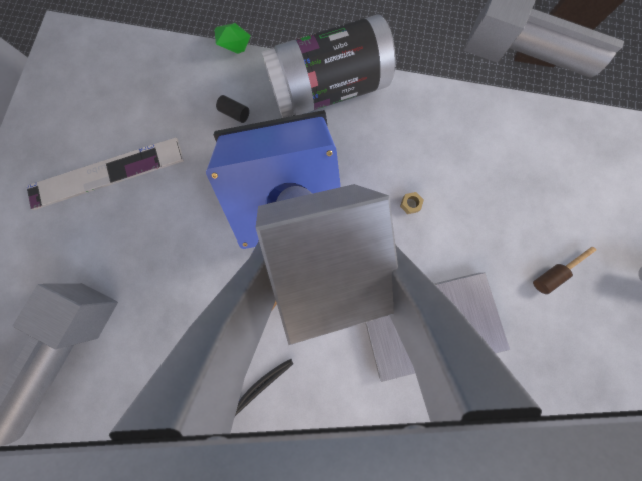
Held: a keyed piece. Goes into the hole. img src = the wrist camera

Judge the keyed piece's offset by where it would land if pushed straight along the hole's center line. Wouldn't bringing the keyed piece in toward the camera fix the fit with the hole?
No
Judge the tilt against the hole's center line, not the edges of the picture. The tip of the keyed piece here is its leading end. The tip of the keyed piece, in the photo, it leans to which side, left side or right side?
left
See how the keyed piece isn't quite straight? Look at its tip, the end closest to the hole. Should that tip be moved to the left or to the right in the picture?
Right
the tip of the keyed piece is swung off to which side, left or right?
left
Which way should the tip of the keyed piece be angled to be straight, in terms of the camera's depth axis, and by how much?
Toward the camera, 24°
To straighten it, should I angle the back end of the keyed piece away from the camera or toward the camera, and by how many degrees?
Away from the camera, 24 degrees
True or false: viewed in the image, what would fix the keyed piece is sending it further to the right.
False
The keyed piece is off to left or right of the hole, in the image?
Right
